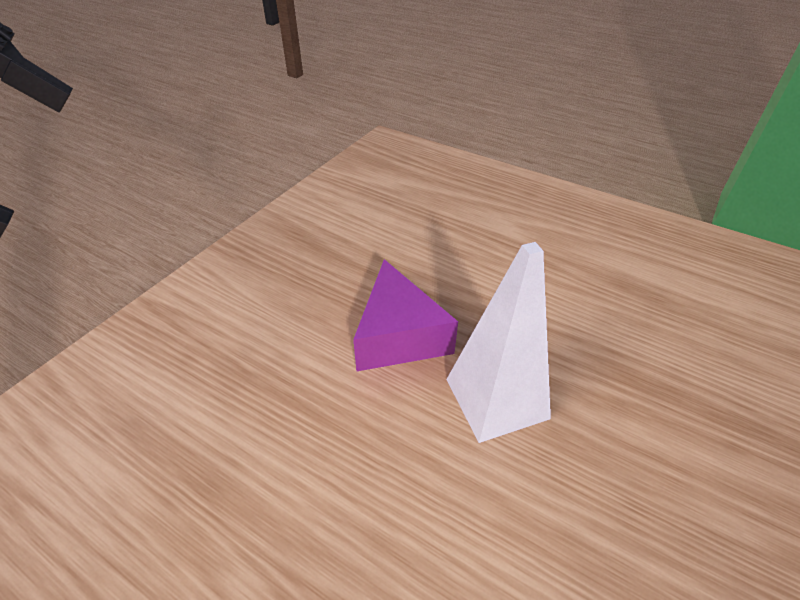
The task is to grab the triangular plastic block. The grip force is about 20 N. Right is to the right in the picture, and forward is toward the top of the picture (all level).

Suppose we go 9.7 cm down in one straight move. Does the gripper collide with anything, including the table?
No
